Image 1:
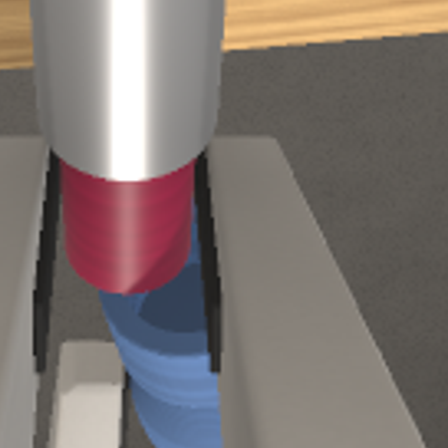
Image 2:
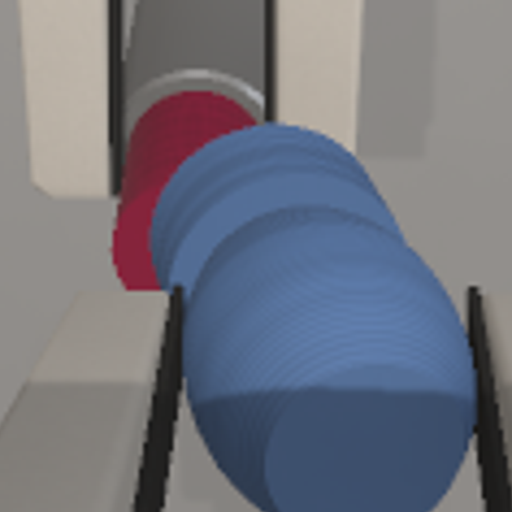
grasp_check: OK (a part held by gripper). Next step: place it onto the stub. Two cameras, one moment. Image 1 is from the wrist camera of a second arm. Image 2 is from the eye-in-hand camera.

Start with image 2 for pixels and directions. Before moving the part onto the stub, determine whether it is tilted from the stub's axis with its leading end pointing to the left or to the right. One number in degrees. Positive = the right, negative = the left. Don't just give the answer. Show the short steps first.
Leading end at (265, 231)
30 mm back along its center line: (348, 417)
If it were straight, that would be at (267, 422)
The difference has a component of 81.2 px to the right
At about 14.41 px/mm, that's 81.2 / 14.41 = 5.6 mm
Its back end leans asin(5.6 / 30) = 11° that way, so its leading end points to the left
Final answer: -11

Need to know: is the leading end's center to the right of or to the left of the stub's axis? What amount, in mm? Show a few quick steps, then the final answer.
Leading end at (265, 231), stub at (189, 250)
Gap along the axis ≈ 2.0 mm
Pushed straight on, it lands at (265, 221)
Its miss has a component of 74.9 px to the right
Scale that way ≈ 11.65 px/mm
Offset = 74.9 / 11.65 = 6.4 mm
Final answer: 6.4 mm right

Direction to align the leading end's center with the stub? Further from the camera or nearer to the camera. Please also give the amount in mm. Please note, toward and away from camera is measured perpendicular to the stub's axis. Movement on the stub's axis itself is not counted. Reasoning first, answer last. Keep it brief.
Image 2: leading end at (265, 231), stub at (189, 250)
Image 1: leading end at (189, 272), stub at (127, 240)
Let g be the gap along the axis, d the offset away from image 2's camera, and s the offset to the right in image 2
s ≈ 6.4 mm
In image 2 it looks -2.1 mm out along the axis: 0.45 g + 0.89 d - 0.04 s = -2.1
In image 1 it looks 3.4 mm out along the axis: 0.58 g - 0.82 d - 0.03 s = 3.4
Solving: g = 1.9 mm, d = -3.0 mm
Final answer: 3.0 mm further

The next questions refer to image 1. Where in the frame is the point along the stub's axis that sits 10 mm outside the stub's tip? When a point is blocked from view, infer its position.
(127, 292)

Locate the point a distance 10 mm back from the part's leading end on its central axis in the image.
(203, 323)

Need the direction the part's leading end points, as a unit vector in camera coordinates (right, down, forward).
[-0.19, -0.70, -0.69]

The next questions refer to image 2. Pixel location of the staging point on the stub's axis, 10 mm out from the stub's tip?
(185, 306)

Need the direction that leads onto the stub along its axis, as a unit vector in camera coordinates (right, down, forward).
[-0.04, -0.36, 0.93]

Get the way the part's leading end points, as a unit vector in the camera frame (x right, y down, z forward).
[-0.22, -0.35, 0.91]

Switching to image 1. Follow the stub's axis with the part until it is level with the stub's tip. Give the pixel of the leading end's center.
(190, 261)
